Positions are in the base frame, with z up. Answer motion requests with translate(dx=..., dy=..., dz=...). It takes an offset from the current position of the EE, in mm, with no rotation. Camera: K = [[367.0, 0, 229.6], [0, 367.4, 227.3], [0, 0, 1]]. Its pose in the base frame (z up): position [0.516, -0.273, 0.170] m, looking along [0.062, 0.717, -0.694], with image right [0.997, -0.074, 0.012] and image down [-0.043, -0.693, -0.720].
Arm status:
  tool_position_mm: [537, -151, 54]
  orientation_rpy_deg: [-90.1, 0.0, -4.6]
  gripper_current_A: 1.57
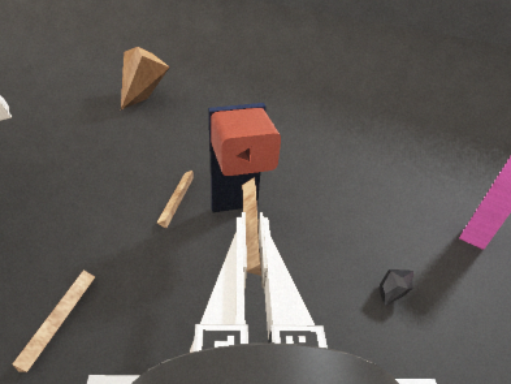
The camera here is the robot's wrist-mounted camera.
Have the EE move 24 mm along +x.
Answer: translate(dx=24, dy=0, dz=0)

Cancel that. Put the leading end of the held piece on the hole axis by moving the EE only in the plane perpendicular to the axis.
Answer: translate(dx=0, dy=0, dz=9)
